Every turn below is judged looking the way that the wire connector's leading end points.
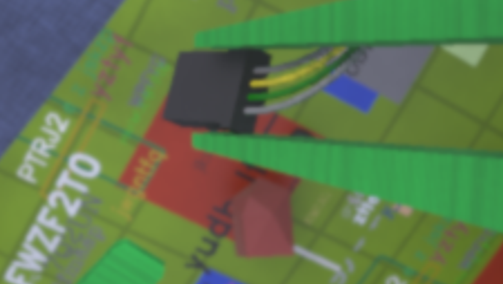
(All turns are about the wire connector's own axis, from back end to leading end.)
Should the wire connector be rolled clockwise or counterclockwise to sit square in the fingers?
Counterclockwise
